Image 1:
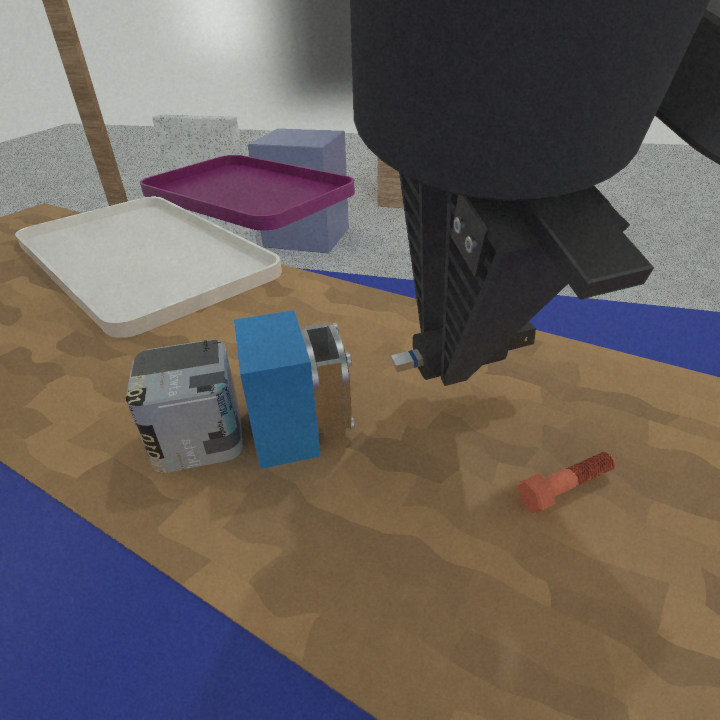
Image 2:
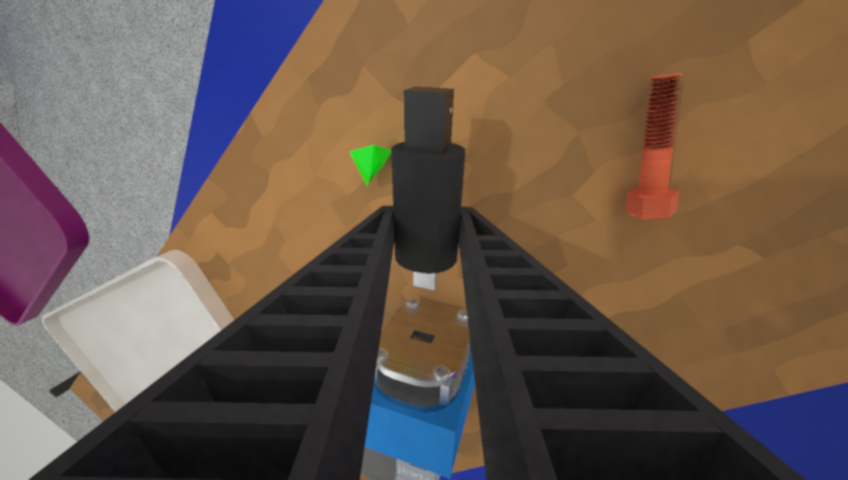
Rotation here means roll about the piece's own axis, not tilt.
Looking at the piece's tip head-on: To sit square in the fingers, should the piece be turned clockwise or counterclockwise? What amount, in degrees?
clockwise, 17.9°
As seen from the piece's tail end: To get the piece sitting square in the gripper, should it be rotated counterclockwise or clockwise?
counterclockwise
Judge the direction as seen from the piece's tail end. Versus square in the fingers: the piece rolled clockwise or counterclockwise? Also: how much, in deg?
clockwise, 17.9°
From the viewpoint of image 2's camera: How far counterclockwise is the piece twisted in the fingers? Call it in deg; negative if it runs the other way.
-17.9
